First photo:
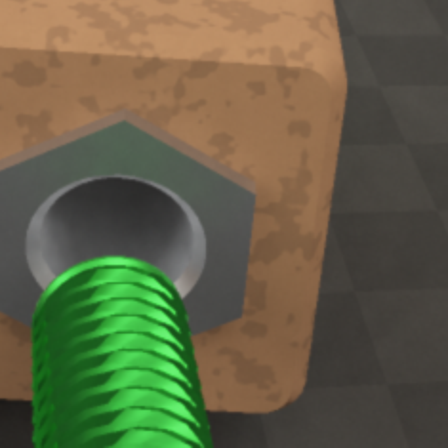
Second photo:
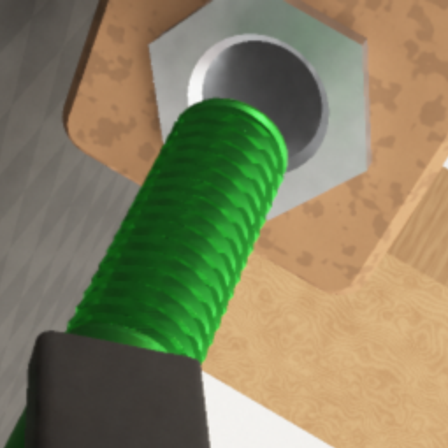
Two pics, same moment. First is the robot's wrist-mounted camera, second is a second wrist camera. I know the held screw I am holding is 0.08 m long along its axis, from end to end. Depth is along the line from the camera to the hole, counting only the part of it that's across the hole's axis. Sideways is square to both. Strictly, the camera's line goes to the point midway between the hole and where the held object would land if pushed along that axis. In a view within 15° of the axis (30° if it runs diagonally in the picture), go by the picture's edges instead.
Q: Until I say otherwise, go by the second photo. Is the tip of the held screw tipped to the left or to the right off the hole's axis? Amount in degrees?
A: 8° left
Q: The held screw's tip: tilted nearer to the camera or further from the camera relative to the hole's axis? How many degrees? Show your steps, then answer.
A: If it were straight, the held screw would be seen about 34° from end-on
It's seen about 41° from end-on
Its back end leans 41 - 34 = 7° further from the camera, so its tip points nearer to the camera
Final answer: 7° nearer
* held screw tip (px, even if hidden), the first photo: (108,319)
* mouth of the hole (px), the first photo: (116,249)
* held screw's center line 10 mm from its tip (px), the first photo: (115,383)
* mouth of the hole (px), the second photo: (257,107)
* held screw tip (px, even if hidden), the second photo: (230,148)
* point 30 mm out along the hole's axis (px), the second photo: (171,221)
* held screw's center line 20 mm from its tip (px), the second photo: (180,251)
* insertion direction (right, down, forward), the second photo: [0.42, -0.66, 0.62]
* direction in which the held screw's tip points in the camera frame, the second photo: [0.35, -0.78, 0.52]
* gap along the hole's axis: 11.2 mm
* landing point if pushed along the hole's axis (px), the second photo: (259,108)
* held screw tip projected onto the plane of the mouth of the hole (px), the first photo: (115,246)
